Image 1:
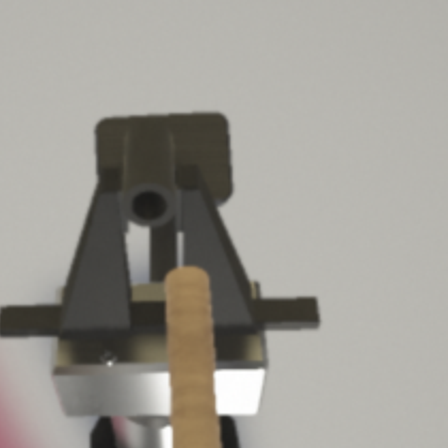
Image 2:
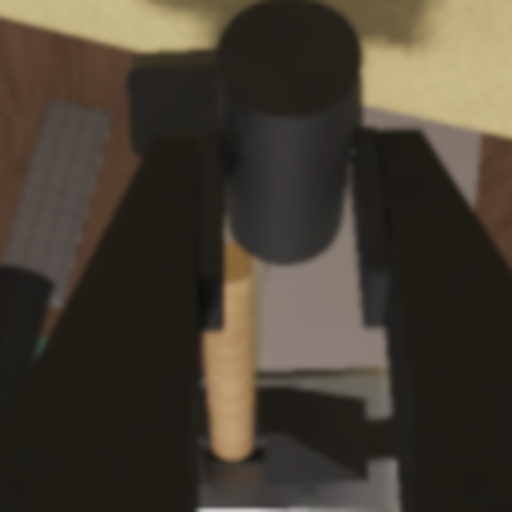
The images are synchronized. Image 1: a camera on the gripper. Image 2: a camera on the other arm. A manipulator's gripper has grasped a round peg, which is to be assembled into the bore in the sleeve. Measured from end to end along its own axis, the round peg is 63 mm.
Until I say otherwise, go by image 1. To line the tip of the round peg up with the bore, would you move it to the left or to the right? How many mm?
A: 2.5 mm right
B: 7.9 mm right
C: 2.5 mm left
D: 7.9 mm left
D
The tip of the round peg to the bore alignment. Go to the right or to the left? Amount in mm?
7.9 mm left
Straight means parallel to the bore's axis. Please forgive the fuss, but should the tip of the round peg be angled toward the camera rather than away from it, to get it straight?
No
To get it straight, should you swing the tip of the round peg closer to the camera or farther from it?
farther
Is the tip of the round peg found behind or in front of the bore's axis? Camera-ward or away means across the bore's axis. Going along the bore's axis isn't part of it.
In front
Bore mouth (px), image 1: [149, 205]
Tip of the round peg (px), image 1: [186, 278]
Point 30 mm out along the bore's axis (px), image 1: [148, 283]
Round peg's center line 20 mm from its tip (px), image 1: [191, 366]
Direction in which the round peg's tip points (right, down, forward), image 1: [0.00, -0.85, 0.53]
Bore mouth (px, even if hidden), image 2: [284, 212]
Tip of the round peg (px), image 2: [226, 261]
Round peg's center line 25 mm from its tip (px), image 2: [229, 344]
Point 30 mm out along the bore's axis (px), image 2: [281, 306]
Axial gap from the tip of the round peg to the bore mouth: 43.8 mm
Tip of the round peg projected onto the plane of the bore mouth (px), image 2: [216, 118]
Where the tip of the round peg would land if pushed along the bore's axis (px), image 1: [179, 160]
